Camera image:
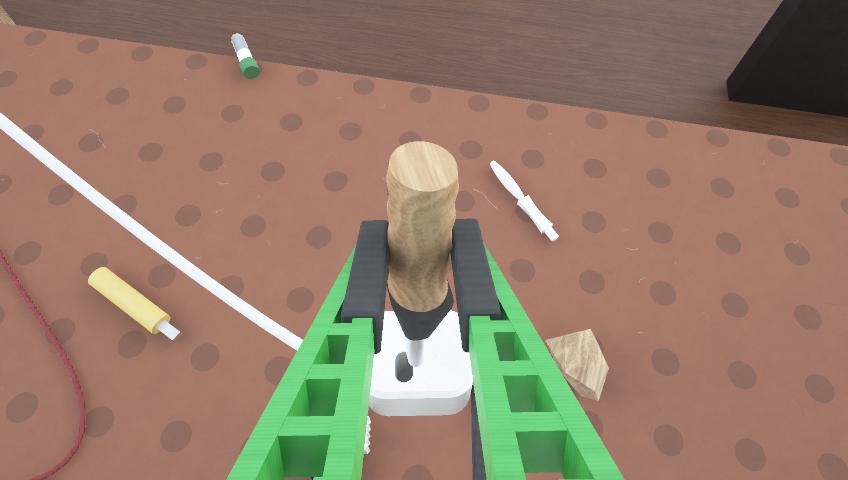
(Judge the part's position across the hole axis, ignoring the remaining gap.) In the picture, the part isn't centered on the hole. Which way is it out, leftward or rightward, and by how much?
Rightward, 2.8 mm
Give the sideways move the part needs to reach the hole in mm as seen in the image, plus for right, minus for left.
-2.8 mm
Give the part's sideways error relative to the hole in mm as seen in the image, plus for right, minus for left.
+2.8 mm
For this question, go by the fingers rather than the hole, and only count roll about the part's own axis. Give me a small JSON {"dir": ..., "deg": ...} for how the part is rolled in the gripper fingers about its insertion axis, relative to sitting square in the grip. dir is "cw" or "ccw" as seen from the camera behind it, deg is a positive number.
{"dir": "ccw", "deg": 12}
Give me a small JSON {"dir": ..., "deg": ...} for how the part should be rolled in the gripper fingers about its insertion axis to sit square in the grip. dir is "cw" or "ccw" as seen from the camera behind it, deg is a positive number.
{"dir": "cw", "deg": 12}
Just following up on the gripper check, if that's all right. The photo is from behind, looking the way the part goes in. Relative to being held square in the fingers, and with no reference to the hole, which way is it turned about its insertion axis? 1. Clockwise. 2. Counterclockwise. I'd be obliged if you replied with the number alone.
2
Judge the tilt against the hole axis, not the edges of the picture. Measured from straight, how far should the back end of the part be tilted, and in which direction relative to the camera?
11°, toward the camera
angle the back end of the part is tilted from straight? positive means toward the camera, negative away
-11°
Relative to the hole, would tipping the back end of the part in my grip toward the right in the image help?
No
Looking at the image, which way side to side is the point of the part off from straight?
Left
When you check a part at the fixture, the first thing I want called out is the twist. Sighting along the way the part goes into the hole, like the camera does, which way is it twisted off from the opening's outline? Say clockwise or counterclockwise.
counterclockwise
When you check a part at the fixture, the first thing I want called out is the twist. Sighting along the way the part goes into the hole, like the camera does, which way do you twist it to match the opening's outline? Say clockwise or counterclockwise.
clockwise
